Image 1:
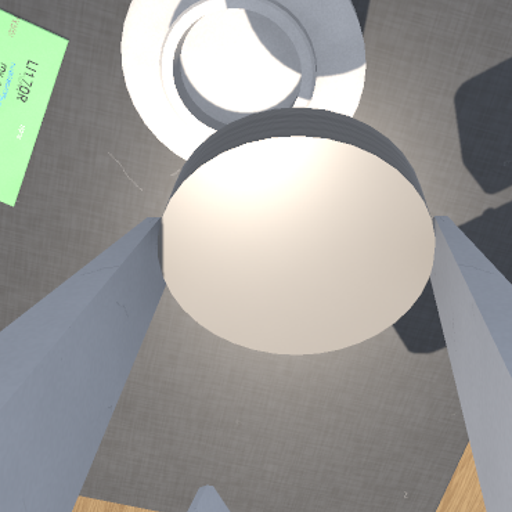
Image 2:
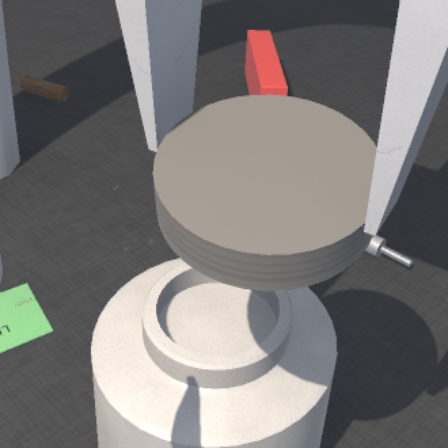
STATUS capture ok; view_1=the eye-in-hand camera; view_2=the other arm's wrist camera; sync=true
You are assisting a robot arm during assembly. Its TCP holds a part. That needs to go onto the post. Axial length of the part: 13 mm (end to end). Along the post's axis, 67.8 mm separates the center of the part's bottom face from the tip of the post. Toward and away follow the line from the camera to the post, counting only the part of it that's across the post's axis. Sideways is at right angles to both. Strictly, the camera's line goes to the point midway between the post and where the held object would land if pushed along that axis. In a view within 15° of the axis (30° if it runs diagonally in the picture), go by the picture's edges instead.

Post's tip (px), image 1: x=237, y=74
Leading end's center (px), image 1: x=299, y=220
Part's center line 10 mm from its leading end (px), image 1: x=298, y=249
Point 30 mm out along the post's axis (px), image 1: x=219, y=97
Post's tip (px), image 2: x=218, y=306
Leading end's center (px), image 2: x=268, y=200
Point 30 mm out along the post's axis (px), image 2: x=222, y=239
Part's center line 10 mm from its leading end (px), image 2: x=269, y=172
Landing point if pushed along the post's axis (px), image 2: x=251, y=375
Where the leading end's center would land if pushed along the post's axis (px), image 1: x=310, y=129

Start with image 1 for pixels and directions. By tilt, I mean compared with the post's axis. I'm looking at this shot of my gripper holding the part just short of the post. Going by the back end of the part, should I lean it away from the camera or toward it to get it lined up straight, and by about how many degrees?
Toward the camera, 8°

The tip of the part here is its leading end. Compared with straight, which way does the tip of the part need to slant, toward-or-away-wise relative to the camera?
Away from the camera

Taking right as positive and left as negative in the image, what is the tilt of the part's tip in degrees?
-6°

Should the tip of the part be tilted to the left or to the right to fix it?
The tip should be tilted to the right.

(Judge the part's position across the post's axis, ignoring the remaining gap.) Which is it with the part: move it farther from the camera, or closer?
Move it closer to the camera, 9 mm.
